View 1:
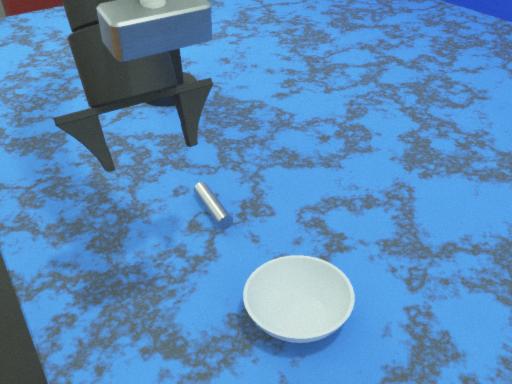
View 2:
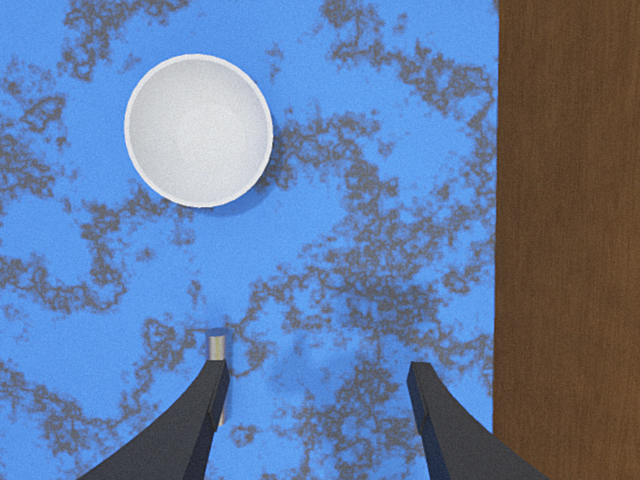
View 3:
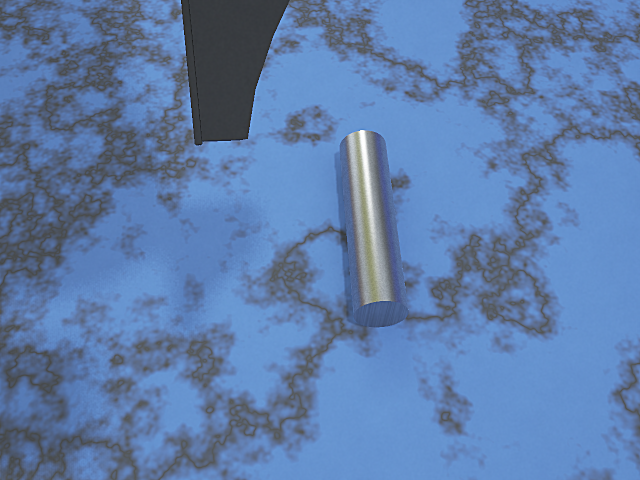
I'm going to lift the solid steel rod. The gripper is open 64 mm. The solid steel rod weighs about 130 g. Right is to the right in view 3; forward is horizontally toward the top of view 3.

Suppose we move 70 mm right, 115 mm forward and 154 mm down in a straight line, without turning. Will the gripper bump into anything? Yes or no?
Yes
